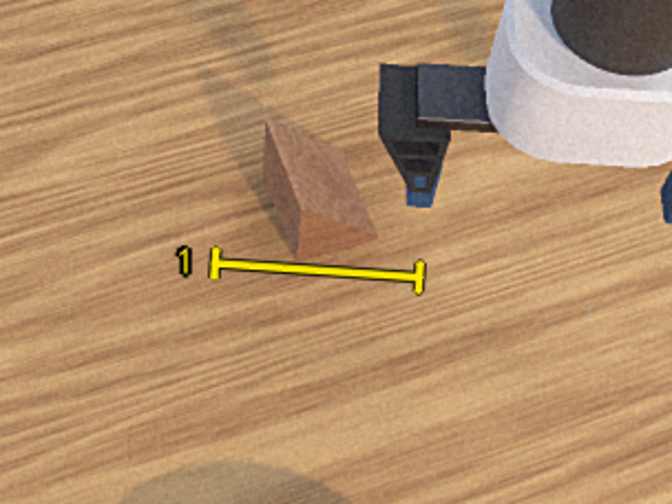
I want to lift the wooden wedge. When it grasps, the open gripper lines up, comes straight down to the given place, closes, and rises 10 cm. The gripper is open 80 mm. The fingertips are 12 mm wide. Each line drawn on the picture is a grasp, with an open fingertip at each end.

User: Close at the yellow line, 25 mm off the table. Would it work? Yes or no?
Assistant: No
